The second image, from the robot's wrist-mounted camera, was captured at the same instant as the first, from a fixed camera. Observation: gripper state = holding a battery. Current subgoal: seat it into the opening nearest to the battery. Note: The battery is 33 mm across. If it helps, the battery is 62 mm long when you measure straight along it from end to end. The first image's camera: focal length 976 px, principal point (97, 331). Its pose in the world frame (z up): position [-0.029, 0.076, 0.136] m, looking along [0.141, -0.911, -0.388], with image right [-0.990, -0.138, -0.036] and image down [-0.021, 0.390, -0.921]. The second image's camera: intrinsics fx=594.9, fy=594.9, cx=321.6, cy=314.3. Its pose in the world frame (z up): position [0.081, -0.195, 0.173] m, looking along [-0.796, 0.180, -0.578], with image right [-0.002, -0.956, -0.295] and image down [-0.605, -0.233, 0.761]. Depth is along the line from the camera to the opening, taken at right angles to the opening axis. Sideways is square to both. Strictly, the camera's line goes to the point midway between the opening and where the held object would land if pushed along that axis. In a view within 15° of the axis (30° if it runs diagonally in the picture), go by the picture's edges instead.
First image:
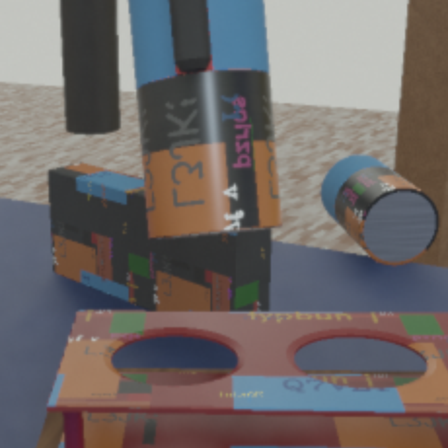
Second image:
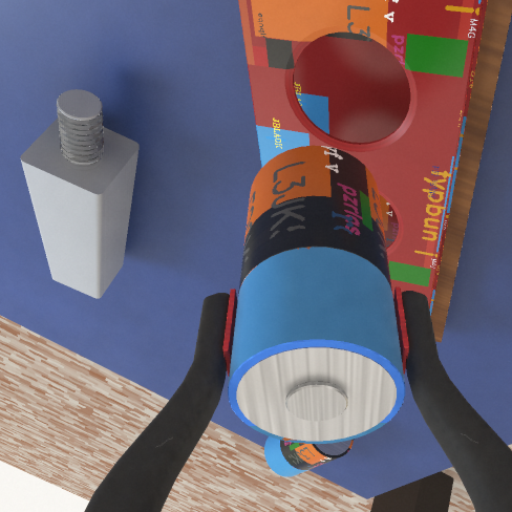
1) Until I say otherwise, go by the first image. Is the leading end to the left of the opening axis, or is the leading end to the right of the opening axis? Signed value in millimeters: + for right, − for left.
10
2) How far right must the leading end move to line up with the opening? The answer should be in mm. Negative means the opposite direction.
-10
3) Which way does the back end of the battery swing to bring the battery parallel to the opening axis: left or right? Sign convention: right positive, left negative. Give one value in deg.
5
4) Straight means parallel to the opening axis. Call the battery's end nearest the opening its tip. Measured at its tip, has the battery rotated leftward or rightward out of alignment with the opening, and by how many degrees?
Rightward, 5°
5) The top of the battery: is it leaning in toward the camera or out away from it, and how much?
Out away from the camera, 18 degrees
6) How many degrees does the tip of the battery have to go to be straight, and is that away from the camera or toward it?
18°, away from the camera
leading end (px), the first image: (215, 233)
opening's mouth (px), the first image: (174, 354)
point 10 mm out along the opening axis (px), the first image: (174, 319)
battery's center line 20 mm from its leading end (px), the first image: (208, 152)
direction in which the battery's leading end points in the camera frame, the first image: [0.09, 0.99, 0.07]
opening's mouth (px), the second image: (349, 94)
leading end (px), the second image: (314, 202)
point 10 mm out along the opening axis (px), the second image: (339, 115)
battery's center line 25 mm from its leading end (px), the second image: (315, 268)
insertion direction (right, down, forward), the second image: [0.29, -0.76, 0.58]
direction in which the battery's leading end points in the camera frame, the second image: [-0.02, -0.73, 0.68]
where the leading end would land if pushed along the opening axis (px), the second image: (349, 126)
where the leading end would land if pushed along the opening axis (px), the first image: (213, 355)
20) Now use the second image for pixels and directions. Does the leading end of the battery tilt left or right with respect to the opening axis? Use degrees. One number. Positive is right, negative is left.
-15
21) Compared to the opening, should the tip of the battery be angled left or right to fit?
Right.
